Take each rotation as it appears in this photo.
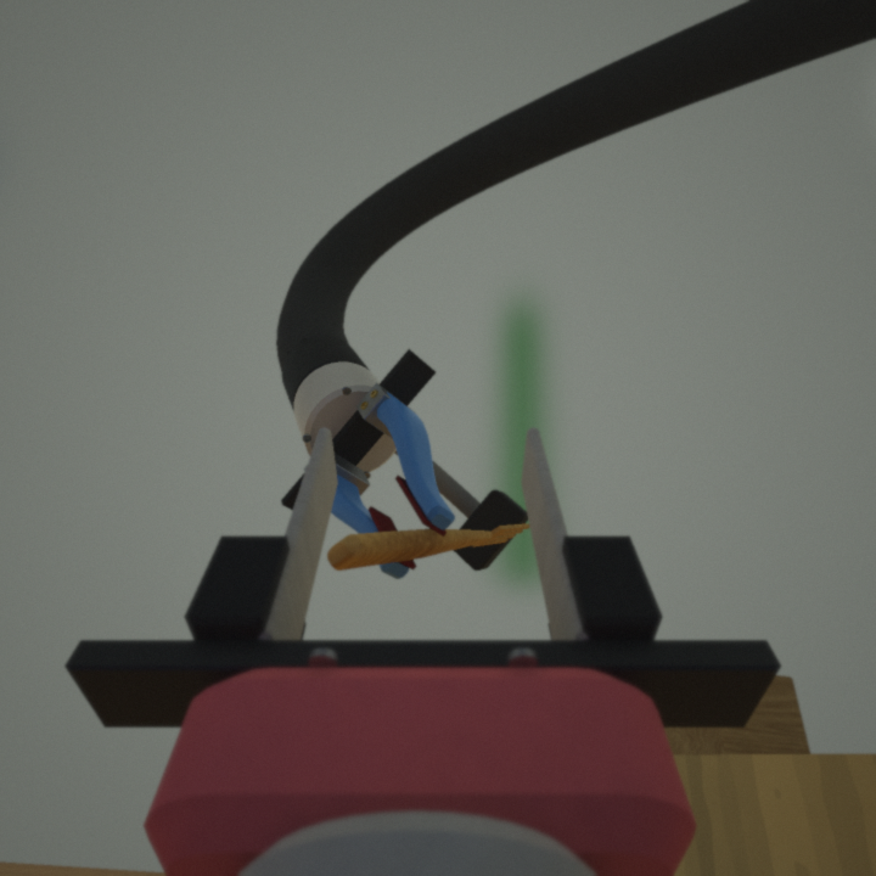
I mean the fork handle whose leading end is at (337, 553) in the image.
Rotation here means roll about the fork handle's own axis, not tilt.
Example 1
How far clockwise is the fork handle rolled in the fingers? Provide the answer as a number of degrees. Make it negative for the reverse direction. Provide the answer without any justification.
18

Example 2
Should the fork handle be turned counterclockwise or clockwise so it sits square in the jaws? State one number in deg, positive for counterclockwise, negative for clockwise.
18
